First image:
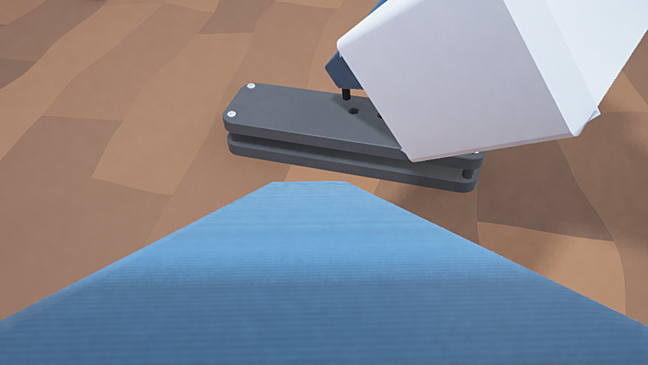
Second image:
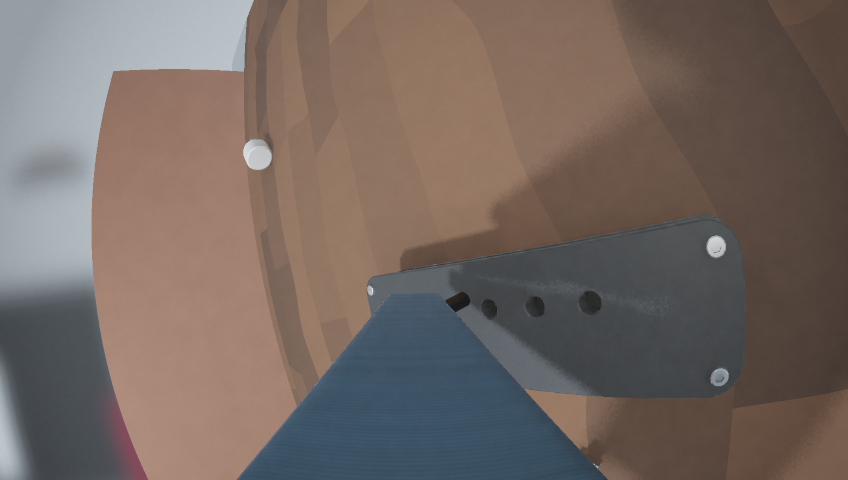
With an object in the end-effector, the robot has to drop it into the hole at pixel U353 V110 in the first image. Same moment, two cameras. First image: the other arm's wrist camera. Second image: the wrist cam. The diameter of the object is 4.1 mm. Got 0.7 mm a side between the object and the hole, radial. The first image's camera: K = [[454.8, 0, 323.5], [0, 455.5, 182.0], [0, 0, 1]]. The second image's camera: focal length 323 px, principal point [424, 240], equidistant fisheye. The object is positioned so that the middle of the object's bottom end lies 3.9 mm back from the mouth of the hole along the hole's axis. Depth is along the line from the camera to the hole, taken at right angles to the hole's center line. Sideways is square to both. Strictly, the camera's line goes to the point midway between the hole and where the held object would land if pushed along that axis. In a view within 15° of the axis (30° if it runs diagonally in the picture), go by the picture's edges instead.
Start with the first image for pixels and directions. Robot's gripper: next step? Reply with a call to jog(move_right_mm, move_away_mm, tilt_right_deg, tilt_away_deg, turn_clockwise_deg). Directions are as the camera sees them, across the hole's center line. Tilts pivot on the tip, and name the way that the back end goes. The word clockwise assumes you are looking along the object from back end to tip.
jog(3.4, -4.9, 5, 6, 0)
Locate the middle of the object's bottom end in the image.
[346, 98]
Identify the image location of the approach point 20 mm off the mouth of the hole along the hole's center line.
[354, 75]
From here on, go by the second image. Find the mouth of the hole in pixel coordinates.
[488, 309]
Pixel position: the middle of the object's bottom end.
[465, 298]
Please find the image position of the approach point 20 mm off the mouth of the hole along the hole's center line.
[436, 331]
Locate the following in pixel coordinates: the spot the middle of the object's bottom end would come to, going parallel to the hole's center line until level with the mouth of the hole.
[473, 295]
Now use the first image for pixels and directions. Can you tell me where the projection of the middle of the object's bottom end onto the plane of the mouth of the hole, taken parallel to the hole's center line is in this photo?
[346, 104]
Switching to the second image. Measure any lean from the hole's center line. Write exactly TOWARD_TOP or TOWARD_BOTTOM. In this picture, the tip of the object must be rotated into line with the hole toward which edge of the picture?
TOWARD_BOTTOM
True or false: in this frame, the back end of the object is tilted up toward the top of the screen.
False
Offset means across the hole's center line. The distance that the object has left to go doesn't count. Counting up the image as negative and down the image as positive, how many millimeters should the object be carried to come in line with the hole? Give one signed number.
+5 mm
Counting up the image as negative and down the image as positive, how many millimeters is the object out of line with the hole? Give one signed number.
-5 mm
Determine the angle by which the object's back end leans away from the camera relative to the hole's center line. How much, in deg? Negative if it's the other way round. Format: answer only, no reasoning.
+5
